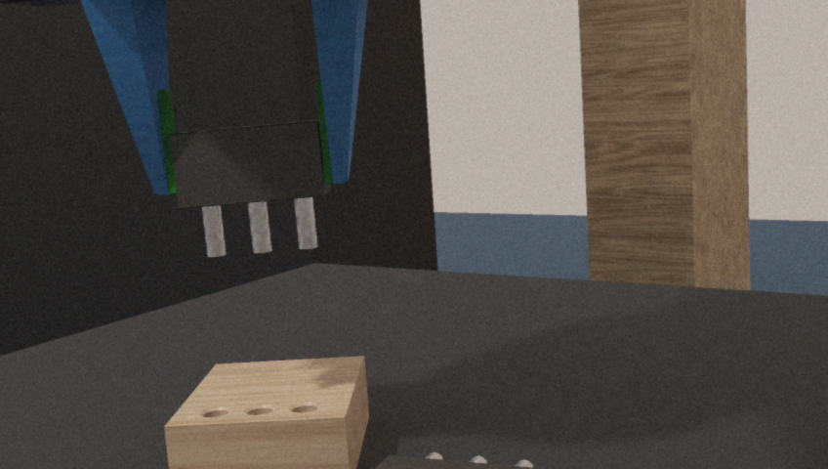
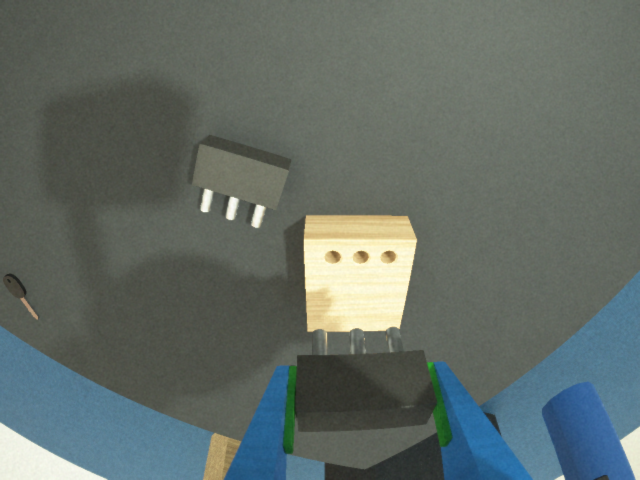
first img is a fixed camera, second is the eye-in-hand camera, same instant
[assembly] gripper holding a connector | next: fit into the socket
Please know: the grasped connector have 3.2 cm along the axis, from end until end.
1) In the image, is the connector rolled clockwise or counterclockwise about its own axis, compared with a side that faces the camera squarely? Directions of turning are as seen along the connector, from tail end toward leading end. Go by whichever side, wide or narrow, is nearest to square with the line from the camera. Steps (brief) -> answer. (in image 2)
Across its leading end, its midline runs from [312, 333] to [398, 330]
Square to the camera, that would run from [313, 337] to [398, 327]
So it's rolled about 8° clockwise
Final answer: clockwise

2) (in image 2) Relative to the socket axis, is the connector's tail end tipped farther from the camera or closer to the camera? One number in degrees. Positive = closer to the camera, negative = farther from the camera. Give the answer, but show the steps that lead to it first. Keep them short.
If it were straight, the connector would be seen about 49° from end-on
It's seen about 50° from end-on
Its tail end leans 50 - 49 = 1° farther from the camera, so its leading end points closer to the camera
Final answer: -1

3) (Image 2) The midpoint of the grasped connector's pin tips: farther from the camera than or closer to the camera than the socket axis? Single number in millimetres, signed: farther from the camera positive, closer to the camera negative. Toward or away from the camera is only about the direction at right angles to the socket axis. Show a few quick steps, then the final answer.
Image 2: leading end at [356, 332], socket at [360, 258]
Image 1: leading end at [262, 251], socket at [259, 409]
Let g be the gap along the axis, d the offset away from image 2's camera, and s the offset to the right in image 2
s ≈ -4.8 mm
In image 2 it looks 24.1 mm out along the axis: 0.6 g + 0.8 d + 0.02 s = 24.1
In image 1 it looks 40.1 mm out along the axis: 0.95 g + 0.31 d + 0.02 s = 40.1
Solving: g = 43.0 mm, d = -2.0 mm
Final answer: -2.0

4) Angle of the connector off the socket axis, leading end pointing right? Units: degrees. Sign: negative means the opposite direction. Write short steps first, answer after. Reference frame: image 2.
Leading end at [356, 332]
30 mm back along its center line: [365, 413]
If it were straight, that would be at [362, 413]
The difference has a component of 2.4 px right
At about 3.68 px/mm, that's 2.4 / 3.68 = 0.7 mm
Its tail end leans asin(0.7 / 30) = 1° that way, so its leading end points left
Final answer: -1

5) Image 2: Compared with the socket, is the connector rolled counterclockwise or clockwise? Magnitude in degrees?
0°

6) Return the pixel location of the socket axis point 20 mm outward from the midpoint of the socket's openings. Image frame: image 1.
[252, 337]

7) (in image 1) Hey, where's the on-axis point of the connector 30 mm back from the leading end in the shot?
[249, 135]

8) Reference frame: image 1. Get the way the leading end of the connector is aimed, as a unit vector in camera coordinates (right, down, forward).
[0.09, 0.99, 0.14]

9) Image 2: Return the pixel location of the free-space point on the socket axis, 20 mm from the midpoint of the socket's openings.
[365, 289]

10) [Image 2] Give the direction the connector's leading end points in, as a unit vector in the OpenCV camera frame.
[-0.02, -0.55, 0.84]

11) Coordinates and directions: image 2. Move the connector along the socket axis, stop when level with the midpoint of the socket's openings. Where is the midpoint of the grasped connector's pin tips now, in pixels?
[349, 255]

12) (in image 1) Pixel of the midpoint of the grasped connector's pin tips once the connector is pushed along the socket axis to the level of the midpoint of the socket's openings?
[277, 410]
